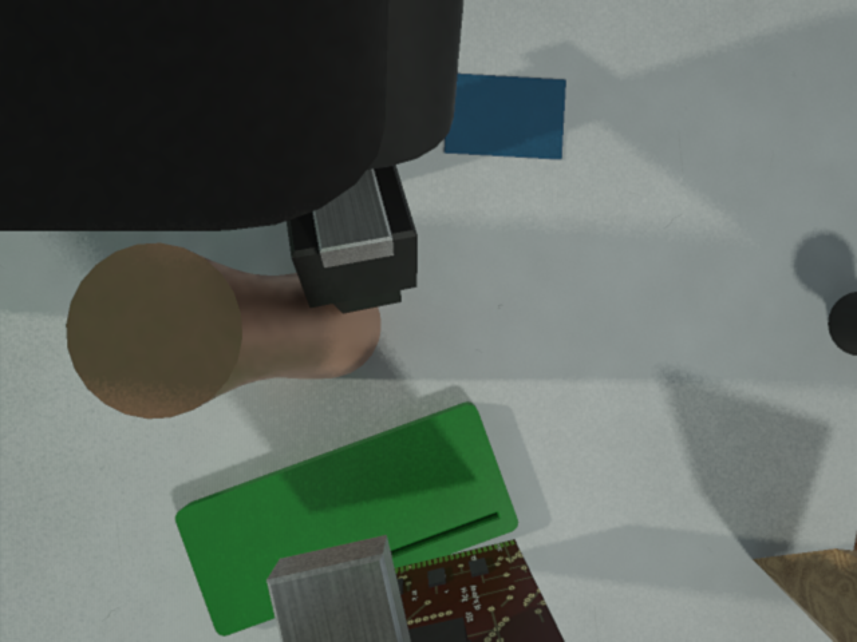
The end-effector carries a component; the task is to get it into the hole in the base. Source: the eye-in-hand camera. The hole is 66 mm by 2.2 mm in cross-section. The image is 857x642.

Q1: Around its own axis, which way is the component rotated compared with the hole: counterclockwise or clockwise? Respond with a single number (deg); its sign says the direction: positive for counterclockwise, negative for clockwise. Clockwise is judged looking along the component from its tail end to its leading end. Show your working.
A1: Across its leading end, its midline runs from (339, 583) to (512, 541)
Matched to the hole, that would run from (342, 594) to (508, 530)
So it's rolled about 7° clockwise
Answer: -7

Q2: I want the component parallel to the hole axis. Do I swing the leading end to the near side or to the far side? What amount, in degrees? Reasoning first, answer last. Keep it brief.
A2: If it were straight, the component would be seen about 27° from end-on
It's seen about 26° from end-on
Its tail end leans 27 - 26 = 1° to the near side, so its leading end points to the far side
Answer: 1° to the near side

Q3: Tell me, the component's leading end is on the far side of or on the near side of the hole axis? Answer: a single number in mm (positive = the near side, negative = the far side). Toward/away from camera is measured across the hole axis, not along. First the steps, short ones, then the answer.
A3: Leading end at (426, 562), hole at (420, 543)
Gap along the axis ≈ 19.5 mm
Pushed straight in, it lands at (426, 537)
Its miss has a component of 6.5 px to the near side
Scale that way ≈ 2.51 px/mm
Offset = 6.5 / 2.51 = 2.6 mm
Answer: +2.6

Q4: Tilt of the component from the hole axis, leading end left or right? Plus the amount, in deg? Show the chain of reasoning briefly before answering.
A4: Leading end at (426, 562)
30 mm back along its center line: (429, 612)
If it were straight, that would be at (426, 615)
The difference has a component of 3.0 px right
At about 3.42 px/mm, that's 3.0 / 3.42 = 0.9 mm
Its tail end leans asin(0.9 / 30) = 2° that way, so its leading end points left
Answer: 2° left
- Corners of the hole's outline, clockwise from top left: (342, 568), (495, 513), (497, 518), (344, 574)
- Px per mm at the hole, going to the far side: 2.5
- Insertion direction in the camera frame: [0.00, 0.00, 1.00]
